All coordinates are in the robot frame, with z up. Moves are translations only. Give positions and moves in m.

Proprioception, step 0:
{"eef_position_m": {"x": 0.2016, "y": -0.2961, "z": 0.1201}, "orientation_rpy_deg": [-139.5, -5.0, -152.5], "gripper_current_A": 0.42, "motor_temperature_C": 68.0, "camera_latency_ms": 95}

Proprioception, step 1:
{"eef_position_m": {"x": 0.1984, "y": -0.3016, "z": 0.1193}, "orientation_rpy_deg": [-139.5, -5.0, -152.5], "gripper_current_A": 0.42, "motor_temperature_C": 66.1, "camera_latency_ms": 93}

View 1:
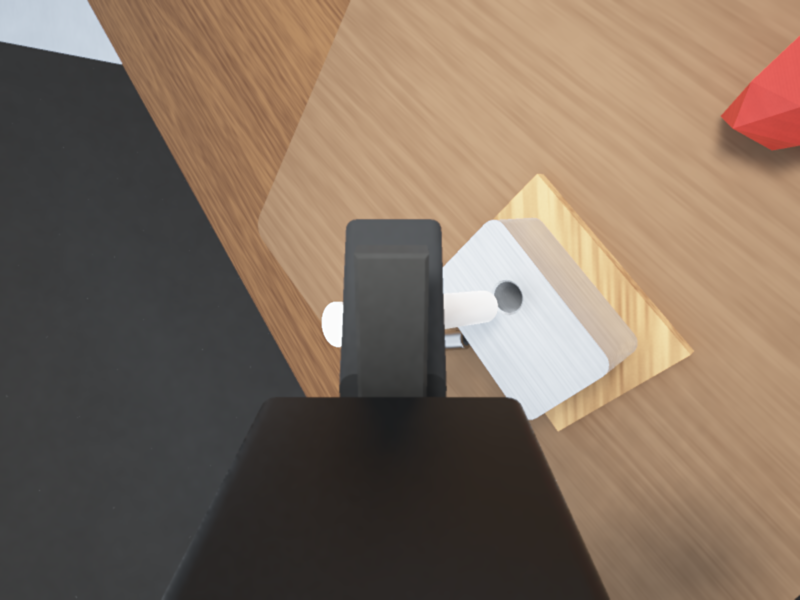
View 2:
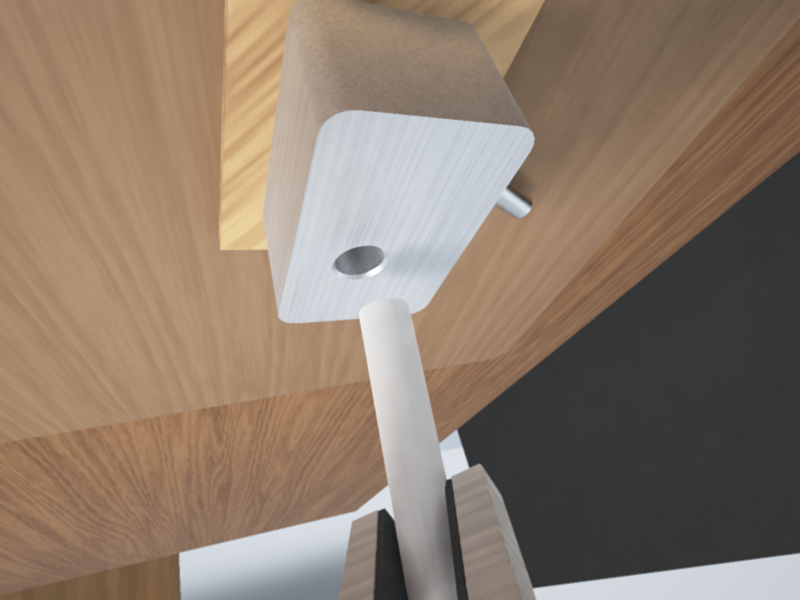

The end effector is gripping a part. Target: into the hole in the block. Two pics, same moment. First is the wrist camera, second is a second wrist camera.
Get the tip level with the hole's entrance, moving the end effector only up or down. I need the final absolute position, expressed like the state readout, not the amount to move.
{"x": 0.1984, "y": -0.3016, "z": 0.1038}
